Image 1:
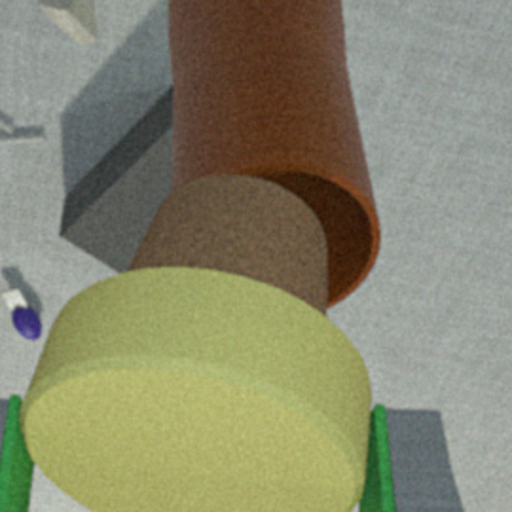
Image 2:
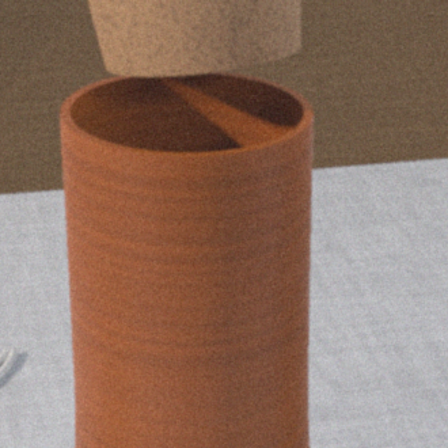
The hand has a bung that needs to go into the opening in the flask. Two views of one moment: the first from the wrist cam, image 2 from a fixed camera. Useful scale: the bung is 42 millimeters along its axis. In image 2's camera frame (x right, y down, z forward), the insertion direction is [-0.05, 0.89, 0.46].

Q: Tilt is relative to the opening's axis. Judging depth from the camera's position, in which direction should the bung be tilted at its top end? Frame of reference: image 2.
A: Toward the camera's position

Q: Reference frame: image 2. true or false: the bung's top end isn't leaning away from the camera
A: false

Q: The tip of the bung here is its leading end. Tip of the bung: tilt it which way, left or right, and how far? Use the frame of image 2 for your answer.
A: 7° to the left

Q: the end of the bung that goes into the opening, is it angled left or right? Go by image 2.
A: right

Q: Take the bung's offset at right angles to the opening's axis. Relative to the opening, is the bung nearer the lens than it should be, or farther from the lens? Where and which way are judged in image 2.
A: Farther

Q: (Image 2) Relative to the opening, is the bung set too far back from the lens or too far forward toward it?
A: Too far back from the lens, 8 mm.
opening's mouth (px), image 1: [274, 251]
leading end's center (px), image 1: [237, 246]
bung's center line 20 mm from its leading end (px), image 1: [215, 343]
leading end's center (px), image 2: [203, 56]
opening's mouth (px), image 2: [187, 110]
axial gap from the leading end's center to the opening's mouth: 5 mm
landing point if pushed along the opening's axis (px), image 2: [204, 90]
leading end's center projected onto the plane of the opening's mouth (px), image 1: [236, 224]

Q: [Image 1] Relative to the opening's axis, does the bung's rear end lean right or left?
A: left

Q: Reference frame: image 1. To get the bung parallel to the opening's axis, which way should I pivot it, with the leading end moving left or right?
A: left

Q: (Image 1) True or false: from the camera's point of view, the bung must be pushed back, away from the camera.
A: True

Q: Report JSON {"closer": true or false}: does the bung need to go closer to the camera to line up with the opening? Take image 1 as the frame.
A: {"closer": false}
